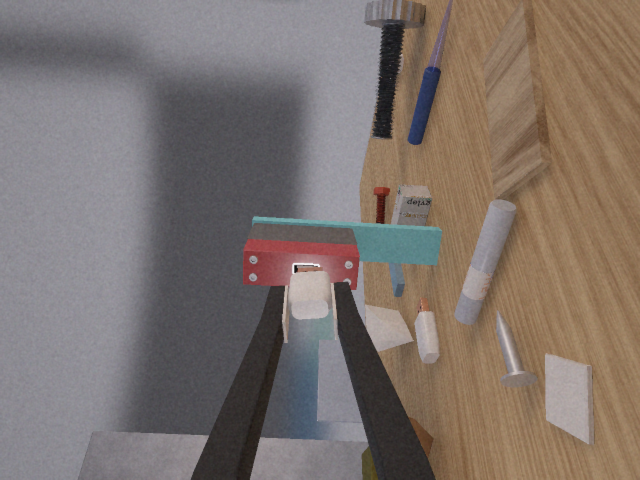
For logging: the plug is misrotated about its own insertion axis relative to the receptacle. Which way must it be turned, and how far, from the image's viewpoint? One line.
clockwise 7 degrees
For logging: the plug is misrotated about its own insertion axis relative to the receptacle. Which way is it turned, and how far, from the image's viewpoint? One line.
counterclockwise 7 degrees
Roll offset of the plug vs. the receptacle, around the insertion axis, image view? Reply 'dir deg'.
ccw 7
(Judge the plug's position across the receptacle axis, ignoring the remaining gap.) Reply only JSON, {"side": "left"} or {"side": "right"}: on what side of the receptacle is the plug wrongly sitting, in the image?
{"side": "right"}
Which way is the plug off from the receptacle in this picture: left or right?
right
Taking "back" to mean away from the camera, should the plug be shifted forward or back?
back
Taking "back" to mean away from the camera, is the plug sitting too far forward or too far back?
too far forward
